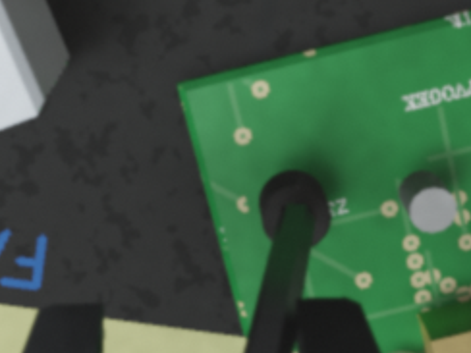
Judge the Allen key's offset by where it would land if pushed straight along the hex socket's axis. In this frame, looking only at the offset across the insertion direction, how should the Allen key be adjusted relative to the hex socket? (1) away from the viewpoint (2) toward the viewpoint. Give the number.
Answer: 1
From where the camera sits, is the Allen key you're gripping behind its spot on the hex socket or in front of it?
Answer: In front
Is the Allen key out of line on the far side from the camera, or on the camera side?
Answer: On the camera side, 1.0 mm.
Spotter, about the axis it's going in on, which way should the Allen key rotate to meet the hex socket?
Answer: Counterclockwise
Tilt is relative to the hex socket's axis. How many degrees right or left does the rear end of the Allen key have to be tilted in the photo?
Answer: 9.8° right.
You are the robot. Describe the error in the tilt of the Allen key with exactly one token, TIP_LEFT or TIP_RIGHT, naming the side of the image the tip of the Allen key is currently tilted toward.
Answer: TIP_RIGHT
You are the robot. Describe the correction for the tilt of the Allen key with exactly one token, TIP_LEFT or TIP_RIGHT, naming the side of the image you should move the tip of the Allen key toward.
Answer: TIP_LEFT
